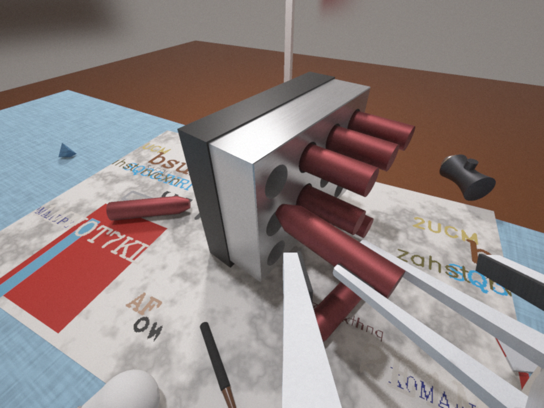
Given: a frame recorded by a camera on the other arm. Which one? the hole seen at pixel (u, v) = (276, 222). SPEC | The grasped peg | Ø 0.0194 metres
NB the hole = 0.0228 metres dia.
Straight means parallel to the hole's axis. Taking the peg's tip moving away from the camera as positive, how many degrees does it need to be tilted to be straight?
-5°
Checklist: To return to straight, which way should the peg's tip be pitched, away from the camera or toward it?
The tip should be pitched 5° toward the camera.
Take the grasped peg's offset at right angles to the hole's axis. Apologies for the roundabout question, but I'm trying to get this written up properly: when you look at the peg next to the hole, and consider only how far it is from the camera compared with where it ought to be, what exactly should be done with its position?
Move it farther from the camera
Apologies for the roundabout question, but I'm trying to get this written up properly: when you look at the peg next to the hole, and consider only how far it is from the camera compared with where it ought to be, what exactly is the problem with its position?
It's too close to the camera
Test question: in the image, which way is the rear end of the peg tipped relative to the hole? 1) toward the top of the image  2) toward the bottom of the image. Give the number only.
2
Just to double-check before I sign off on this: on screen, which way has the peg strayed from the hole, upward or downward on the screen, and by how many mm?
Upward, 8.4 mm
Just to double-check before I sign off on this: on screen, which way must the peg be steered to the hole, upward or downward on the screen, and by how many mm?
Downward, 8.4 mm
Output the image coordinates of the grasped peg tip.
(280, 210)
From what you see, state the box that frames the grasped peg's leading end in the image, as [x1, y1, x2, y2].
[275, 203, 285, 216]
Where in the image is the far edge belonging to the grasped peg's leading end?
(283, 212)
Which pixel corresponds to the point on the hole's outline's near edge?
(269, 218)
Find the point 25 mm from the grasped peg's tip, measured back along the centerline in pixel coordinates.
(310, 230)
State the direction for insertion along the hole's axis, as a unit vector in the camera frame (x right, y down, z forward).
[-0.78, -0.41, 0.47]
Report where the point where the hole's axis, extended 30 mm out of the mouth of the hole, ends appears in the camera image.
(312, 242)
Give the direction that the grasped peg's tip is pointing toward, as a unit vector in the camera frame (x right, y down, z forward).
[-0.70, -0.47, 0.54]
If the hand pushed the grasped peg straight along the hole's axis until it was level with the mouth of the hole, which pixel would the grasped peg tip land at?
(276, 207)
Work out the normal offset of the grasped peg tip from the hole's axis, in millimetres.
14.0
